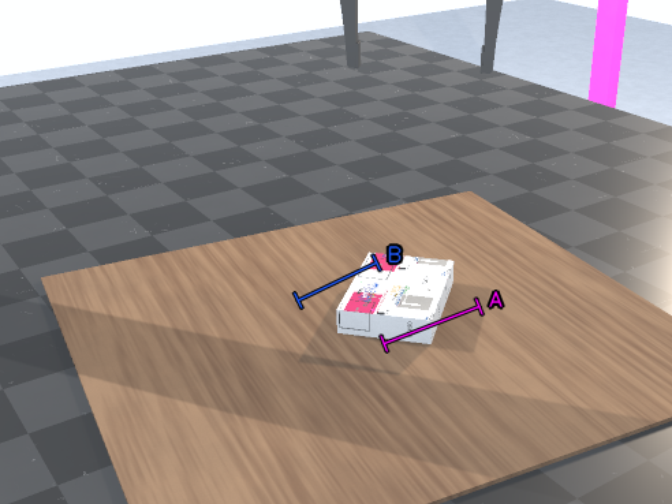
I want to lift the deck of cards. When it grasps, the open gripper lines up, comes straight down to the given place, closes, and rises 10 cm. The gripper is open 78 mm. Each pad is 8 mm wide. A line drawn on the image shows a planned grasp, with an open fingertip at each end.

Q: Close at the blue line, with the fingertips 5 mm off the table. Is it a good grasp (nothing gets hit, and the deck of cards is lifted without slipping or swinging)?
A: No.
